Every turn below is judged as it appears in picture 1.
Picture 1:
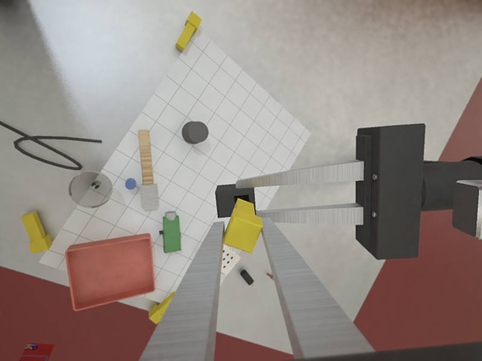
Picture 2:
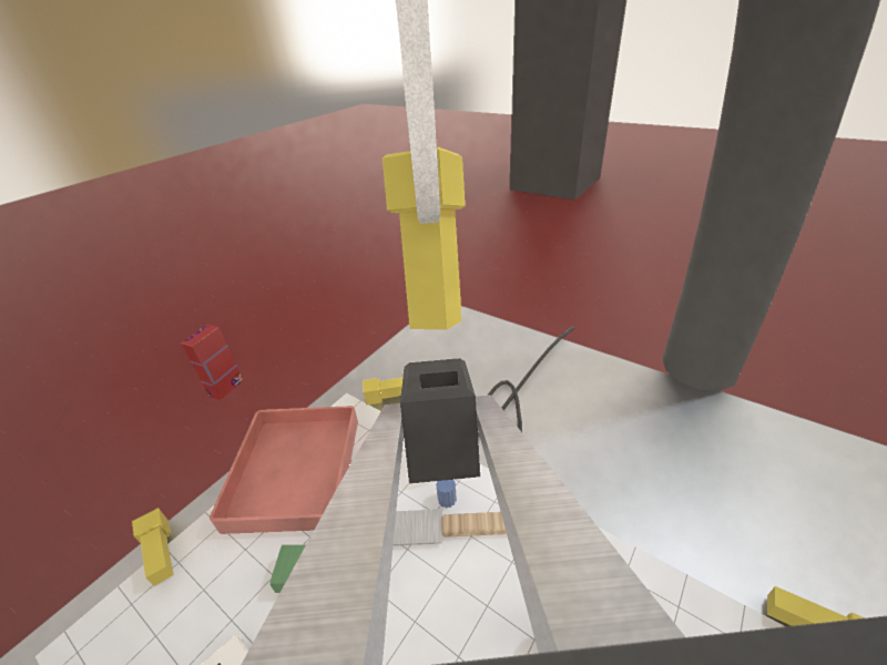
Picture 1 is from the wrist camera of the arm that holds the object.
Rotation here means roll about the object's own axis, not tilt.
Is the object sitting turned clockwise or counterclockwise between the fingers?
clockwise
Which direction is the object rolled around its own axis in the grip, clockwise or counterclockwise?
clockwise
